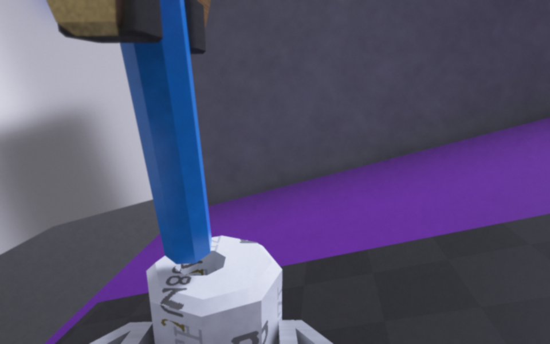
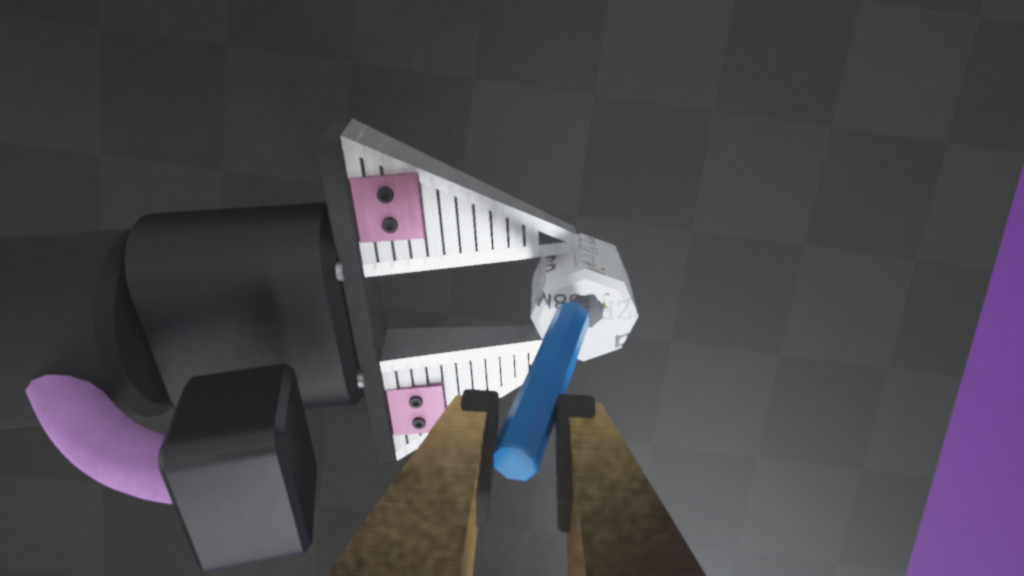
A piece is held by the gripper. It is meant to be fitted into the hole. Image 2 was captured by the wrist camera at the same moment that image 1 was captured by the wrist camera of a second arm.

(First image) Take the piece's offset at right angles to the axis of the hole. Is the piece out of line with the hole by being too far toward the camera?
Yes
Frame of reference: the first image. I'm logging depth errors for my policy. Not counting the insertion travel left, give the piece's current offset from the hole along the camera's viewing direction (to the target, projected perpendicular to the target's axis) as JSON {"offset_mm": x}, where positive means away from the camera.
{"offset_mm": -3}
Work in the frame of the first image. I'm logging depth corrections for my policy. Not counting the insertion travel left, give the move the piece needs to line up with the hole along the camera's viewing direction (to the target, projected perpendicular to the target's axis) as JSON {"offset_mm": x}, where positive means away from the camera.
{"offset_mm": 3}
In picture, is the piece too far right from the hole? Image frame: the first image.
No
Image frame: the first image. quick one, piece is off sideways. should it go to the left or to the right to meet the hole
to the right
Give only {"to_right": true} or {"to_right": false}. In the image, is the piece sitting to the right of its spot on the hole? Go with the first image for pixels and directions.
{"to_right": false}
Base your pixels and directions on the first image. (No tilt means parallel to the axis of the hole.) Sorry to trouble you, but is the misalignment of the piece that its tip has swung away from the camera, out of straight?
Yes
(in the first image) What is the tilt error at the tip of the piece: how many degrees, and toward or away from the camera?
13° away from the camera
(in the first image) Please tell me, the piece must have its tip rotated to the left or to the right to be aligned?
To the left.
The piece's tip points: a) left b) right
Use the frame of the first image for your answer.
b
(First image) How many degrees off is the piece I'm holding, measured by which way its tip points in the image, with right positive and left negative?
3°
